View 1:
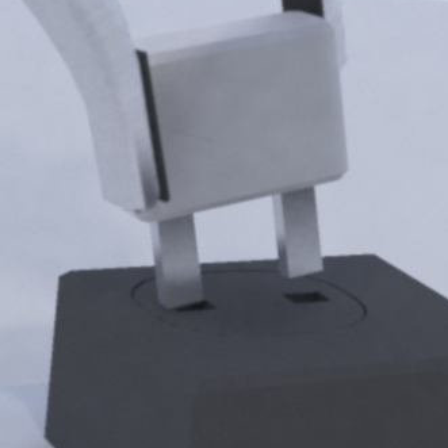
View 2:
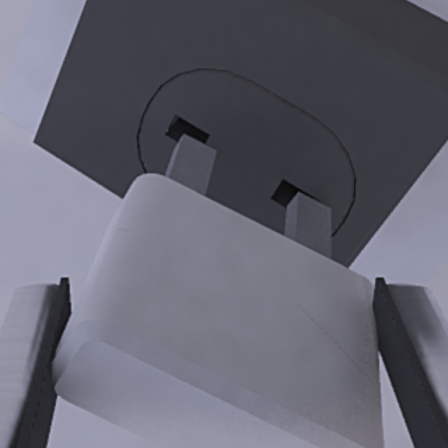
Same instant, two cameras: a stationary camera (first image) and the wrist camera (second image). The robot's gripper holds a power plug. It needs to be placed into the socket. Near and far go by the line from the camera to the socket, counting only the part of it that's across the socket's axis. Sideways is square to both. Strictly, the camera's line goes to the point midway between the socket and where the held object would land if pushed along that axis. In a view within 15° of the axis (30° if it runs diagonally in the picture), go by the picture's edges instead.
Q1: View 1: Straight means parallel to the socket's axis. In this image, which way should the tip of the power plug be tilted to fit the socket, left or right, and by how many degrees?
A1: Left, 12 degrees

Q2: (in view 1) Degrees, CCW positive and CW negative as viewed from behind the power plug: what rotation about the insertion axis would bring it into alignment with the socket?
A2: 3°

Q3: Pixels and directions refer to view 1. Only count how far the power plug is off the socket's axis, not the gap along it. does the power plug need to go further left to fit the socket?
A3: no

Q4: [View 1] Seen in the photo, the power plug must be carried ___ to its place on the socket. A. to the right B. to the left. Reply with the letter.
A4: A

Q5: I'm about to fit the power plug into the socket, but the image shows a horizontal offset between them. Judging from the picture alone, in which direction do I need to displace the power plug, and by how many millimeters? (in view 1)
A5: Right, 1.6 mm.

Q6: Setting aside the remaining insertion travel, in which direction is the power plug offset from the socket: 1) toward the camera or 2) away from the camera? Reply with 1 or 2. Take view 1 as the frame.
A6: 1

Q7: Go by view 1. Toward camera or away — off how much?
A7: 2.6 mm toward the camera.

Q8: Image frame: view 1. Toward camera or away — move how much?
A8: 2.6 mm away from the camera.

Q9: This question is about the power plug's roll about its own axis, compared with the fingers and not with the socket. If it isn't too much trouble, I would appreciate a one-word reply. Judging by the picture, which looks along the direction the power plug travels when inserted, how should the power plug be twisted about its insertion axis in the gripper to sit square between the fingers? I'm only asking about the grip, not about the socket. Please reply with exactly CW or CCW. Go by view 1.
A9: CCW

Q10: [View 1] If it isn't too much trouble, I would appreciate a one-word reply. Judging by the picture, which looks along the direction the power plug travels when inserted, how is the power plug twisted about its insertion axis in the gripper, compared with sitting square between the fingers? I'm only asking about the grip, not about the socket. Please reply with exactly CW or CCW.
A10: CW

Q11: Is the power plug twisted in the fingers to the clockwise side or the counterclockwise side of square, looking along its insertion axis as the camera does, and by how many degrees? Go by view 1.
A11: the clockwise side, 25 degrees
